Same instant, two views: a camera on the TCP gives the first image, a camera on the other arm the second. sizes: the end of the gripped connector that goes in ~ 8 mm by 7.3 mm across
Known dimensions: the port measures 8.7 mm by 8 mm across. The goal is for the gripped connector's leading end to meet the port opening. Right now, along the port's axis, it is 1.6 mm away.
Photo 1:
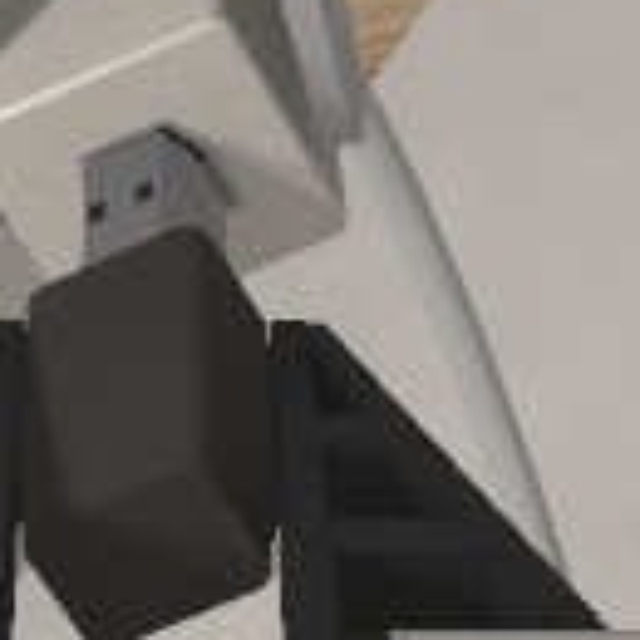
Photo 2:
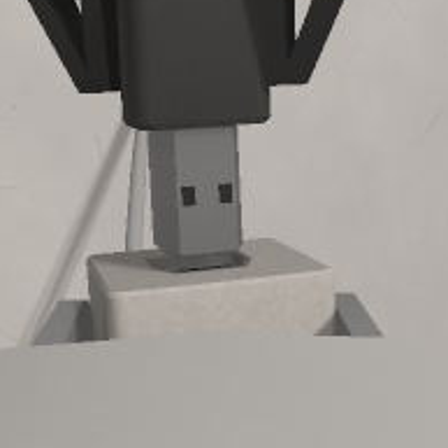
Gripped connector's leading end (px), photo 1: (147, 184)
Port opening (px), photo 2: (200, 262)
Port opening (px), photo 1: (154, 185)
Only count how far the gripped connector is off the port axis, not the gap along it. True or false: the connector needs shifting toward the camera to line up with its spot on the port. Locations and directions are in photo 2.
False
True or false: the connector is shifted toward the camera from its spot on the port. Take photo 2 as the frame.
True
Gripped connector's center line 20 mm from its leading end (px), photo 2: (190, 40)
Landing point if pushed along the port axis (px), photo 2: (202, 265)
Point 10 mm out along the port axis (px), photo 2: (194, 161)
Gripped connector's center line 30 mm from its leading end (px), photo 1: (147, 542)
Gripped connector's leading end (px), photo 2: (201, 248)
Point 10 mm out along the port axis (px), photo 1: (157, 290)
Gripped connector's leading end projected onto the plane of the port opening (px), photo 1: (147, 168)
